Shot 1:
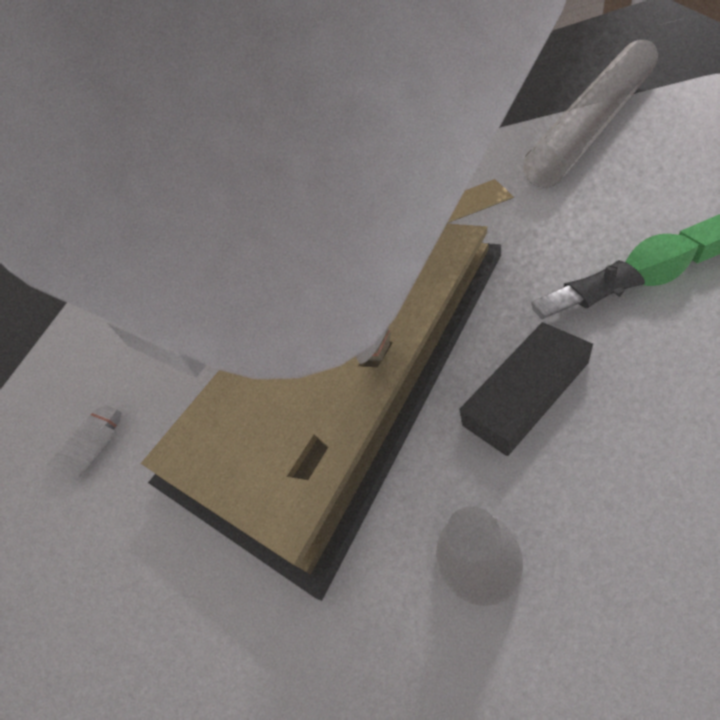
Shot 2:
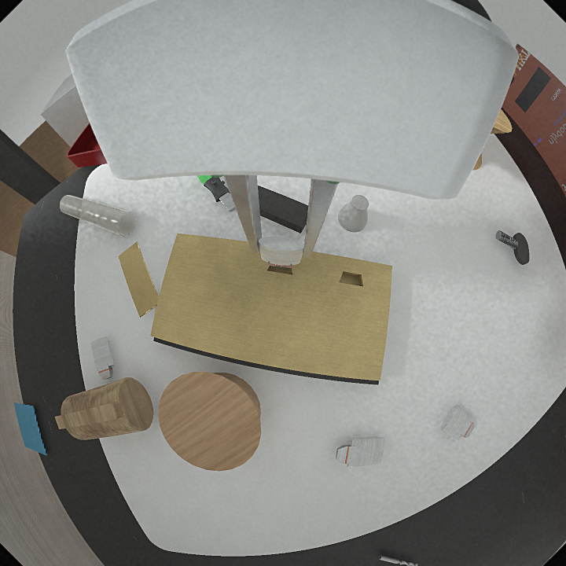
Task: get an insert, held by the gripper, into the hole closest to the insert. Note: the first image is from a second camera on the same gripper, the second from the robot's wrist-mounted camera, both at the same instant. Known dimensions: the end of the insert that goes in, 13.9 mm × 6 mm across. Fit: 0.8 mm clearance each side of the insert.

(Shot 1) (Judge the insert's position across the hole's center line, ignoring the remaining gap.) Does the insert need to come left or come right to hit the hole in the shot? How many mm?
Left, 1.5 mm
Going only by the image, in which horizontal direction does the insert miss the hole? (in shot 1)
Rightward
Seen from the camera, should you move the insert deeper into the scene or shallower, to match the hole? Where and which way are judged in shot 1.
Deeper
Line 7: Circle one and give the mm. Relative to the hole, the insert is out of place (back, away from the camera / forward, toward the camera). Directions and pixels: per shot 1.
Forward, toward the camera, 0.8 mm
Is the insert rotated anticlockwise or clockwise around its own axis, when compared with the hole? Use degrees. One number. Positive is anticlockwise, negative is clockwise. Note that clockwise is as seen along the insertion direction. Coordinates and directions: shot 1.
4
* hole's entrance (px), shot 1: (376, 352)
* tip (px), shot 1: (380, 351)
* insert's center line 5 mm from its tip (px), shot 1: (377, 343)
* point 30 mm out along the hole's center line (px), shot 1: (352, 290)
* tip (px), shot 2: (280, 264)
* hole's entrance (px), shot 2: (280, 266)
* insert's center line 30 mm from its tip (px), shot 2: (281, 245)
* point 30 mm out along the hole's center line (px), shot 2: (278, 248)
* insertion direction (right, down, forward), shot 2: [0.03, 0.24, 0.97]
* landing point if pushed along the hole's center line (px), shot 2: (280, 264)
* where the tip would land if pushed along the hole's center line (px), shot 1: (381, 352)
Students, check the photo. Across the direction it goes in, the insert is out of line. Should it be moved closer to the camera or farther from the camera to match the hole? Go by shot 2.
Closer
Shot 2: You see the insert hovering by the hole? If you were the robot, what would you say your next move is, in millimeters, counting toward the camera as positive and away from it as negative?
+1.7 mm
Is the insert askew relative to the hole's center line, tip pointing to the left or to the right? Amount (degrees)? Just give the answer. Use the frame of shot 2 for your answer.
left, 4°
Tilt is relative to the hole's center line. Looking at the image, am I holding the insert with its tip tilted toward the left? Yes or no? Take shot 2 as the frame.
Yes
